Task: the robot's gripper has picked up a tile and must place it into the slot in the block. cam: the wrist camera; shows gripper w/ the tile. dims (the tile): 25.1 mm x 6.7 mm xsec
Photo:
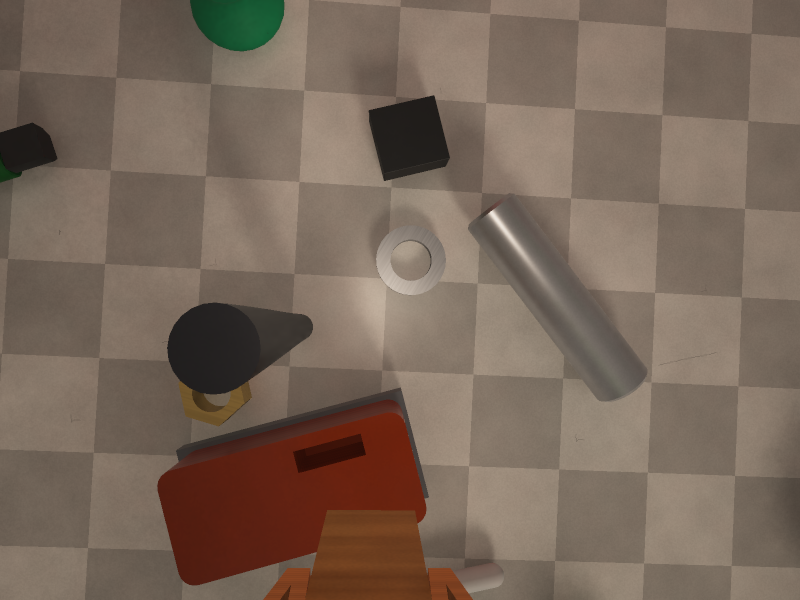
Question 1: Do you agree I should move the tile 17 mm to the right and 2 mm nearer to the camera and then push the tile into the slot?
Not yet. That move goes the wrong way. Roll the tile 16° anticlockwise, as seen from its rear end. Shift the tile 17 mm to the left and 2 mm nearer to the camera. Then guide it straight in.
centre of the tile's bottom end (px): [371, 521]
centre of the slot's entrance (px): [329, 453]
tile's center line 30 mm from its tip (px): [369, 577]
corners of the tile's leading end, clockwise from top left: [327, 509], [414, 510], [414, 533], [326, 533]
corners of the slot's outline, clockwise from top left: [292, 451], [360, 433], [366, 454], [298, 473]
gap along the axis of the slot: 53 mm
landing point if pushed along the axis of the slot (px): [372, 464]
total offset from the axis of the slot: 17 mm
